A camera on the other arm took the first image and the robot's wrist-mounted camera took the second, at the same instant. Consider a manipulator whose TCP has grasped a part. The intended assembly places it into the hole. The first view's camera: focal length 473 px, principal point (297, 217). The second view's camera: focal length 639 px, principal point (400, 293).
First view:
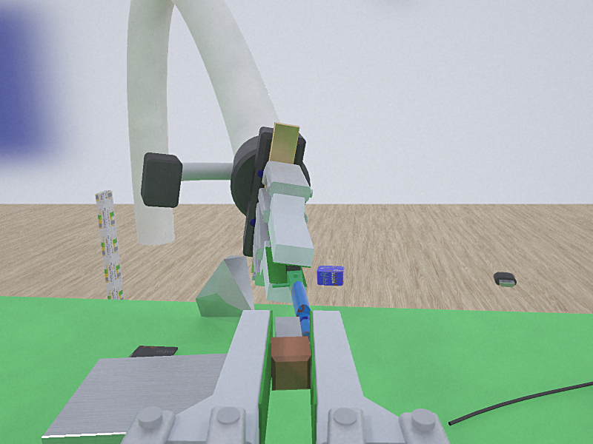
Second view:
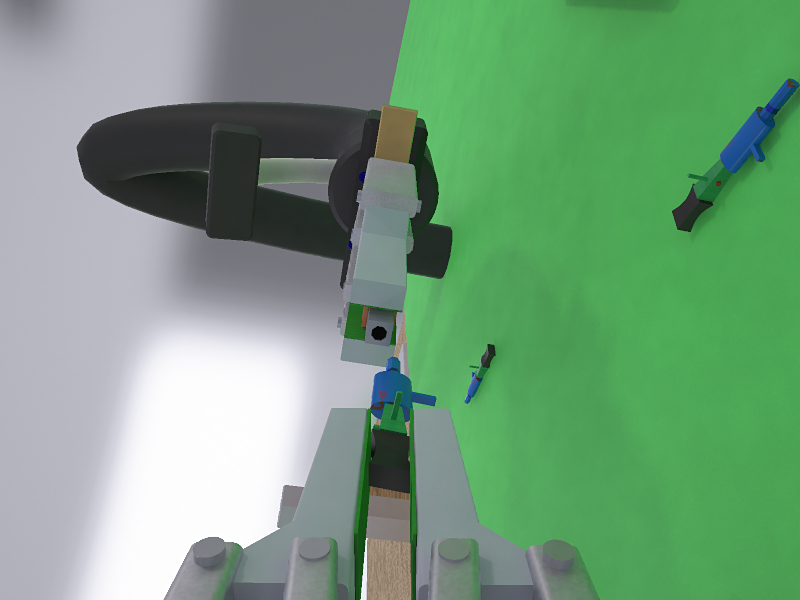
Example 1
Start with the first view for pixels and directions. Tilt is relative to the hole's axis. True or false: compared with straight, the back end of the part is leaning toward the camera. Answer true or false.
true
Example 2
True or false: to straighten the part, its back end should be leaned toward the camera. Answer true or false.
false
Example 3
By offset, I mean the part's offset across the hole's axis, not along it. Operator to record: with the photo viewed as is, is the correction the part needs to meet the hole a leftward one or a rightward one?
Leftward
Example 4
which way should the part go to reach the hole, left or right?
left
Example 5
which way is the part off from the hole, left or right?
right
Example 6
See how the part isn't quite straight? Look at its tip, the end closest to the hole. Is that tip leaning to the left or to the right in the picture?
Right
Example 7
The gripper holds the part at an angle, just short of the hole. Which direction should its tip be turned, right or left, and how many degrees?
Left, 2 degrees
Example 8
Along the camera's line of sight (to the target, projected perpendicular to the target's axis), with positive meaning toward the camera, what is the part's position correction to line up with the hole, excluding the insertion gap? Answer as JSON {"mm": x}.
{"mm": 6}
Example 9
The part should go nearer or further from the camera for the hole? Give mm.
Nearer, 6 mm.
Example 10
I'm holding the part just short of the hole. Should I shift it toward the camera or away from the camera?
I should shift it toward the camera.
